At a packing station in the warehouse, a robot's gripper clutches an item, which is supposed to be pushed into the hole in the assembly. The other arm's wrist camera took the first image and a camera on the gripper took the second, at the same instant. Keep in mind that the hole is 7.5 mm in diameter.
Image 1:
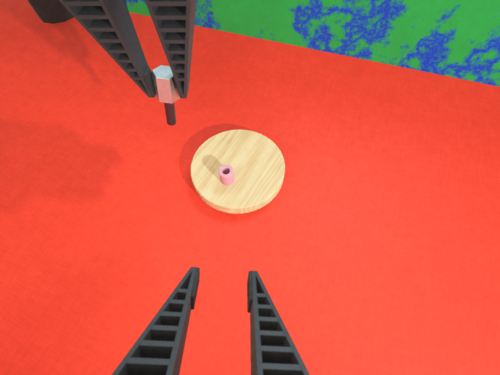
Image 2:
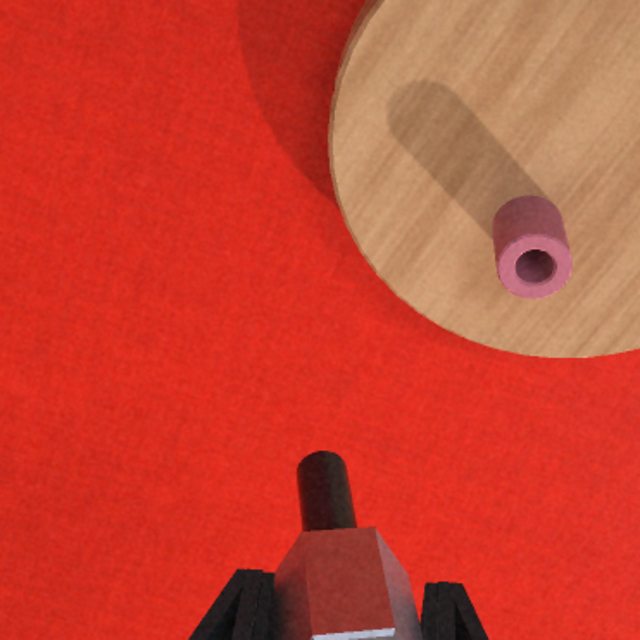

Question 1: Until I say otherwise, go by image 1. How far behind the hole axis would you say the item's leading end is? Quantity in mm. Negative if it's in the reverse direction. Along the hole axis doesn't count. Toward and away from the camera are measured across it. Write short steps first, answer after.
Image 1: tip at (171, 123), hole at (226, 170)
Image 2: tip at (321, 468), hole at (534, 267)
Let g be the gap along the axis, d the offset away from image 1's camera, and s the offset to the right in image 1
s ≈ -32.8 mm
In image 1 it looks 43.0 mm out along the axis: 0.55 g + 0.83 d + 0.1 s = 43.0
In image 2 it looks 22.6 mm out along the axis: 0.52 g - 0.85 d - 0.08 s = 22.6
Solving: g = 62.2 mm, d = 14.5 mm
Final answer: 14.5
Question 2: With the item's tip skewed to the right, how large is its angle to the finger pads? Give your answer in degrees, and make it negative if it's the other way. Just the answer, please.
-9
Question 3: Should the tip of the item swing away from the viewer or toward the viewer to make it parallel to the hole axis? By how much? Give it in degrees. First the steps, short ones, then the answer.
Tip at (171, 123)
30 mm back along its center line: (167, 88)
If it were straight, that would be at (159, 91)
The difference has a component of 2.1 px away from the viewer
At about 1.01 px/mm, that's 2.1 / 1.01 = 2.1 mm
Its tail end leans asin(2.1 / 30) = 4° that way, so its tip points toward the viewer
Final answer: away, 4°
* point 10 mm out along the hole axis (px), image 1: (224, 164)
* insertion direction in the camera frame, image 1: [0.03, 0.48, 0.88]
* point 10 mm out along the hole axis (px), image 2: (539, 295)
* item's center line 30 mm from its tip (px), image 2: (342, 613)
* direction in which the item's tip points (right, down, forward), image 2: [-0.19, -0.37, 0.91]
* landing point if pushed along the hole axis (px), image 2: (346, 247)
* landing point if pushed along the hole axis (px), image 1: (189, 167)
